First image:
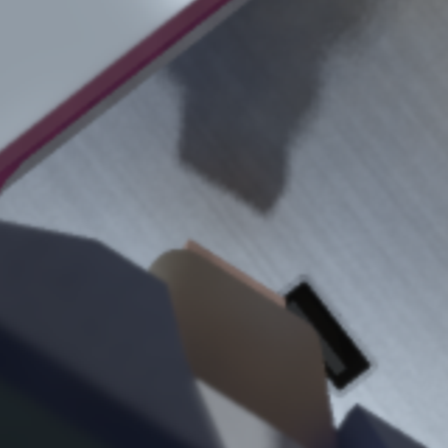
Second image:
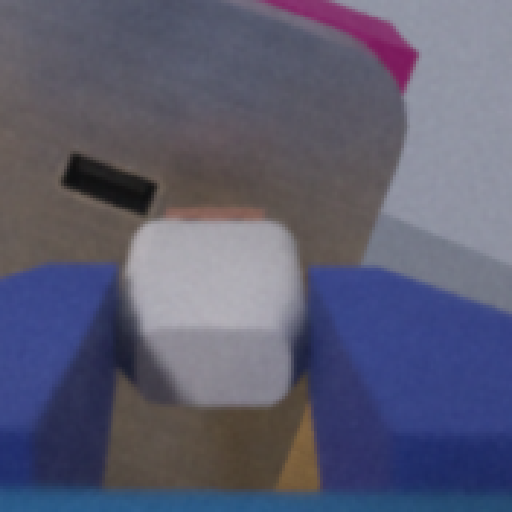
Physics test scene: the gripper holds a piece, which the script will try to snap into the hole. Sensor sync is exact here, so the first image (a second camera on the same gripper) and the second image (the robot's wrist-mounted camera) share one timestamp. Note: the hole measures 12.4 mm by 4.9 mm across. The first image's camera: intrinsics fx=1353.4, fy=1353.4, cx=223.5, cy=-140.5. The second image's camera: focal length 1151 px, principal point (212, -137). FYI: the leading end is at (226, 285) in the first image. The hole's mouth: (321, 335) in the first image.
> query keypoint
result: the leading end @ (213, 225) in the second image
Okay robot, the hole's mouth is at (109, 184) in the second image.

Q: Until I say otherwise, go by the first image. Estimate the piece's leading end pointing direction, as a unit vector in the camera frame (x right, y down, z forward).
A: [0.00, -0.01, 1.00]
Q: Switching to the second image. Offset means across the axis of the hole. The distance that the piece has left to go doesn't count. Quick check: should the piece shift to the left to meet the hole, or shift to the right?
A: It should shift to the left.
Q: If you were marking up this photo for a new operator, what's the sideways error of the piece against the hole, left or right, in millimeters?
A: Right, 14.0 mm
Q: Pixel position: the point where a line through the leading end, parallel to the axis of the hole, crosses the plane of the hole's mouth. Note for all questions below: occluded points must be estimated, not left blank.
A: (214, 199)
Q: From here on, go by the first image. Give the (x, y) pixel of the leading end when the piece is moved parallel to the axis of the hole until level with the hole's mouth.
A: (225, 256)
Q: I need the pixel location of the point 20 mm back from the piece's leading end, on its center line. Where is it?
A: (225, 357)
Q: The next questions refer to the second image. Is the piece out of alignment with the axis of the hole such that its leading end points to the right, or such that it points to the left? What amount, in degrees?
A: 0°
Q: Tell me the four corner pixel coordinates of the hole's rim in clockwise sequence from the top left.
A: (71, 151), (159, 183), (146, 218), (59, 185)
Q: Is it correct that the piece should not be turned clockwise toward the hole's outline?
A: No
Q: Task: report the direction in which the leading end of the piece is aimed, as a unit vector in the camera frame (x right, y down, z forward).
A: [0.00, -0.01, 1.00]
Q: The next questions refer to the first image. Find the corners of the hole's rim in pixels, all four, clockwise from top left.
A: (270, 305), (305, 279), (372, 365), (338, 392)
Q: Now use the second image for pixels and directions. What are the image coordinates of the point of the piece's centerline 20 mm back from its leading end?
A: (213, 287)
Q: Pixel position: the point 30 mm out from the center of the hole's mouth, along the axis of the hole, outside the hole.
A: (82, 267)
